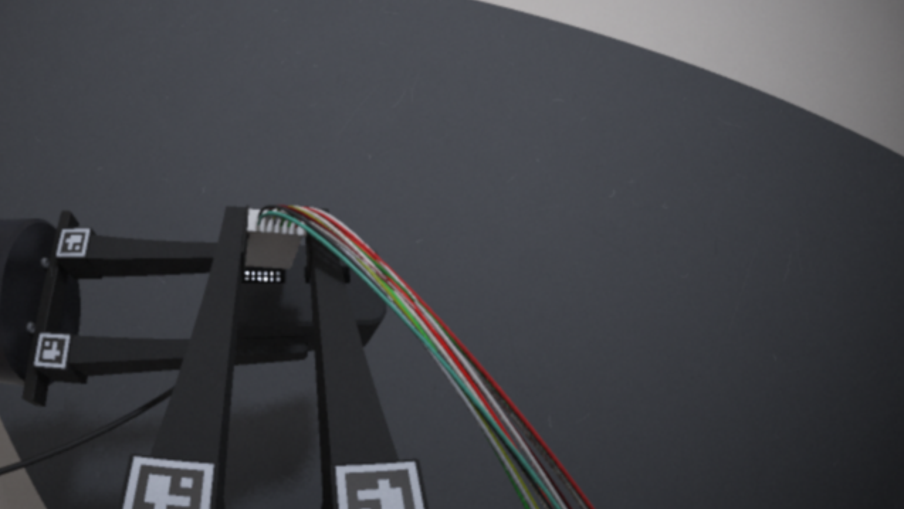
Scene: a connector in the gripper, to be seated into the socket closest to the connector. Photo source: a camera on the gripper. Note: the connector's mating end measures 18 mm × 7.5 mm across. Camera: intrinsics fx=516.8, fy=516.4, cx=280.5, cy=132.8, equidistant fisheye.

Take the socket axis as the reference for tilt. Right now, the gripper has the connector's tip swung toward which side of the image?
Left
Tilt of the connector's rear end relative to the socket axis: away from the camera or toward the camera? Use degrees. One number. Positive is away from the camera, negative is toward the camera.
-3.9
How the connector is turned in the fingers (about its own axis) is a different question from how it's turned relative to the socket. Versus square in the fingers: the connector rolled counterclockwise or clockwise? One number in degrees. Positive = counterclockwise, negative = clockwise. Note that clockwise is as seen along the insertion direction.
-0.4
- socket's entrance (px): (262, 274)
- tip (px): (267, 258)
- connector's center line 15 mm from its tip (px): (272, 241)
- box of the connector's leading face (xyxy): [243, 247, 290, 269]
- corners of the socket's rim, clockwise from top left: (239, 265), (285, 265), (286, 283), (239, 283)
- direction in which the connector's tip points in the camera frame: [-0.13, 0.61, 0.78]
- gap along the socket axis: 12 mm
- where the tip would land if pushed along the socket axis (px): (266, 272)
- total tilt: 5.7 degrees
